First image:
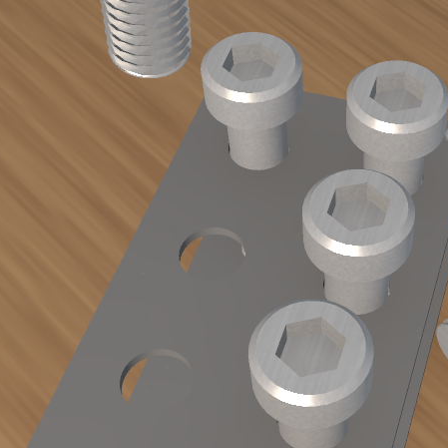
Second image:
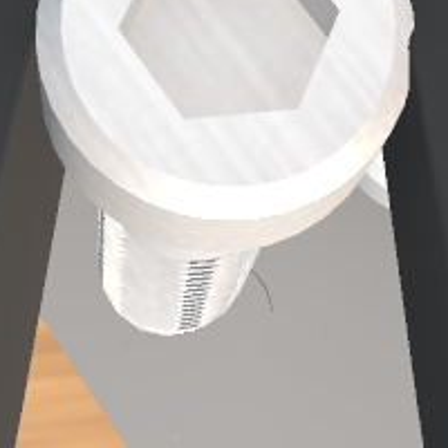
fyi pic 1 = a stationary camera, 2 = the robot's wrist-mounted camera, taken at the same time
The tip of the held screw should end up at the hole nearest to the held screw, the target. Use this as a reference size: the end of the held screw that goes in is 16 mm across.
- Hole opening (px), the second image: (216, 314)
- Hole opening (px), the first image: (212, 253)
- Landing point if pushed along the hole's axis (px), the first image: (190, 252)
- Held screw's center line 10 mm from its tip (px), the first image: (146, 11)
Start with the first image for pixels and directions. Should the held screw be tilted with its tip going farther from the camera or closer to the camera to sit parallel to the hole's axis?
Closer
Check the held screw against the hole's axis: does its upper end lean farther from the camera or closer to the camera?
Closer
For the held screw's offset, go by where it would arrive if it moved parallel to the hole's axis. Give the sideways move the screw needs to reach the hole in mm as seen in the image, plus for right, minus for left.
+5.2 mm
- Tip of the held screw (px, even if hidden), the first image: (150, 50)
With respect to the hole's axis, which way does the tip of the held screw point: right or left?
Left
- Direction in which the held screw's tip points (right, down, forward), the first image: [-0.11, 0.54, 0.84]
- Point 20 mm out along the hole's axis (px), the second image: (213, 290)
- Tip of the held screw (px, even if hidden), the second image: (171, 259)
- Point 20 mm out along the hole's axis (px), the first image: (203, 201)
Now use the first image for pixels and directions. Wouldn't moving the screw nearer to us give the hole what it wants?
Yes
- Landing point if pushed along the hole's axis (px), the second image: (191, 343)
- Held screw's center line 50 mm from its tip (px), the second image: (203, 127)
